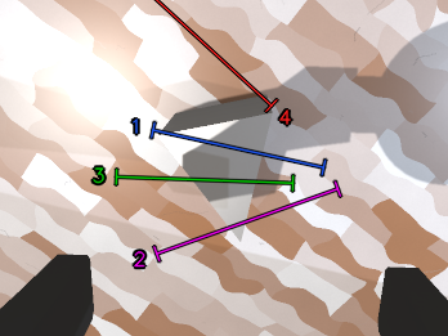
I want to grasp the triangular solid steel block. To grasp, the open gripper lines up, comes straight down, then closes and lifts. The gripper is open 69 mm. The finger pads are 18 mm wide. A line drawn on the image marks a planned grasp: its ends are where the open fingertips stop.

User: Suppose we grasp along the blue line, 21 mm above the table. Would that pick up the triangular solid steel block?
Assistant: Yes
